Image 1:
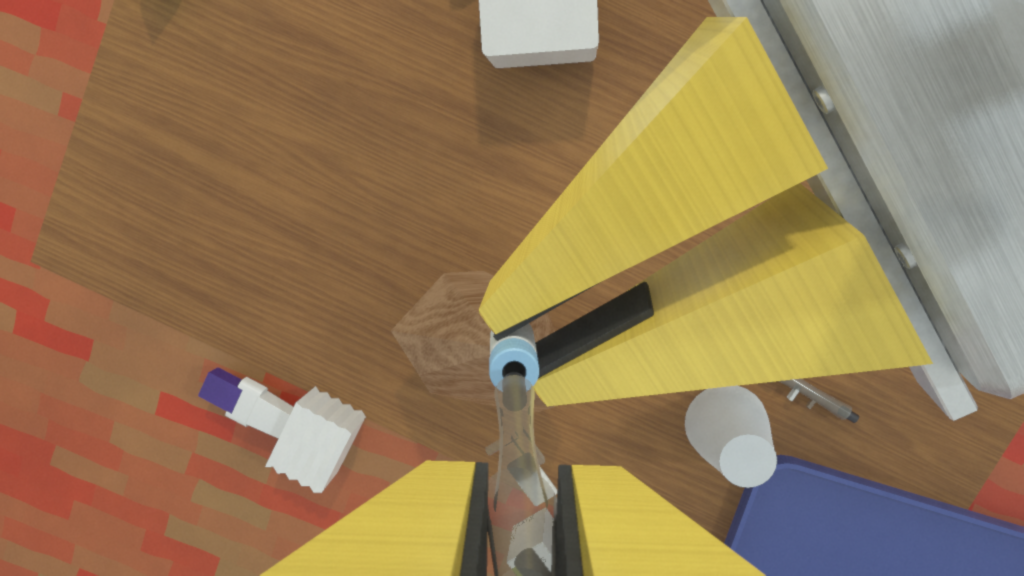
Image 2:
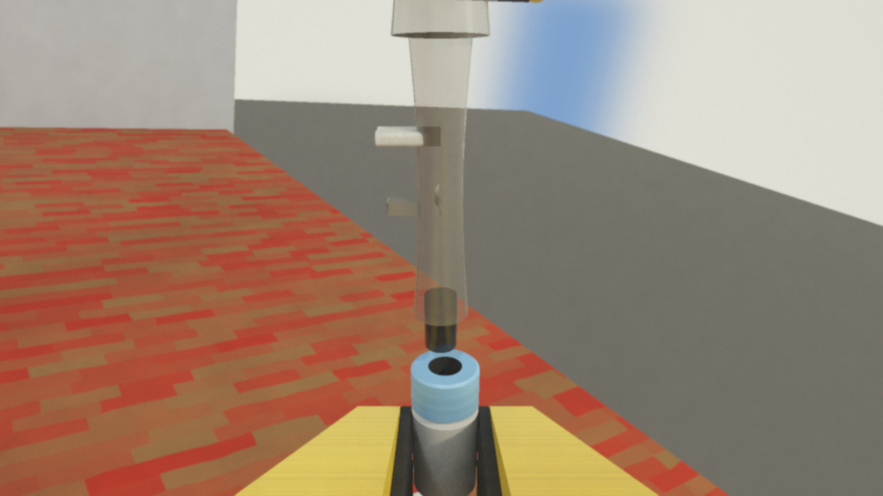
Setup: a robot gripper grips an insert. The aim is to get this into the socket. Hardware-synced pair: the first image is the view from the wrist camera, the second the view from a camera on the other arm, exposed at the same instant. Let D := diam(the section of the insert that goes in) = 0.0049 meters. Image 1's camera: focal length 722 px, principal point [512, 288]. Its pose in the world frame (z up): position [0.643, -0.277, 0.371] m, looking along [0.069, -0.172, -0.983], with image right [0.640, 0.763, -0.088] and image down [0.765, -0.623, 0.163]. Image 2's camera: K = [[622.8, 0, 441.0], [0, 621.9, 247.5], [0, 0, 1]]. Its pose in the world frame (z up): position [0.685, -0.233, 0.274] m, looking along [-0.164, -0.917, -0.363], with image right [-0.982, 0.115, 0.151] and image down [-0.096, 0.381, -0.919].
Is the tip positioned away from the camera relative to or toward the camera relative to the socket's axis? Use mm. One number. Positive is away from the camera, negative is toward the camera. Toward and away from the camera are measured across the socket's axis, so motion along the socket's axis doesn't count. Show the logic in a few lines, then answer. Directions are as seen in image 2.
Image 2: tip at [440, 344], socket at [445, 365]
Image 1: tip at [513, 382], socket at [514, 372]
Let g be the gap along the axis, d the offset away from image 2's camera, and s the offset to the right in image 2
s ≈ -0.7 mm
In image 2 it looks 3.2 mm out along the axis: 0.83 g + 0.56 d = 3.2
In image 1 it looks -0.2 mm across the axis (right is positive): -0.86 d - 0.5 s = -0.2
Solving: g = 3.4 mm, d = 0.6 mm
=> 0.6
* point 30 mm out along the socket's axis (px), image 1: [518, 438]
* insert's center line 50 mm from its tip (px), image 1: [521, 521]
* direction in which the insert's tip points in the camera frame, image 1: [-0.02, -0.27, 0.96]
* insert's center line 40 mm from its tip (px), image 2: [440, 78]
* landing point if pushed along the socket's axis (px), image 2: [440, 363]
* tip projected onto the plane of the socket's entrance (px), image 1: [513, 376]
